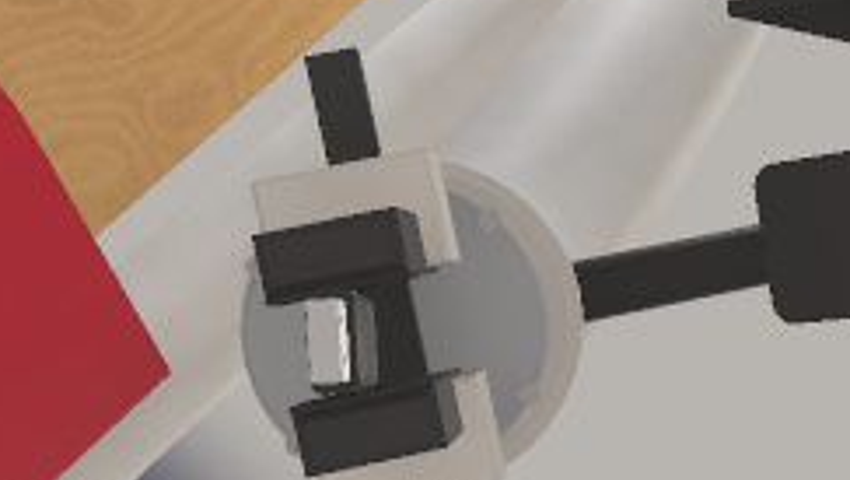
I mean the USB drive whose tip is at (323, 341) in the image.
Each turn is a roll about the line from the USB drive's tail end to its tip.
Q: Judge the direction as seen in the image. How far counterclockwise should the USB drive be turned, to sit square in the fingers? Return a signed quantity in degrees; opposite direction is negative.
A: 8
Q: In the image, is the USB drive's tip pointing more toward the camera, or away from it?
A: Toward
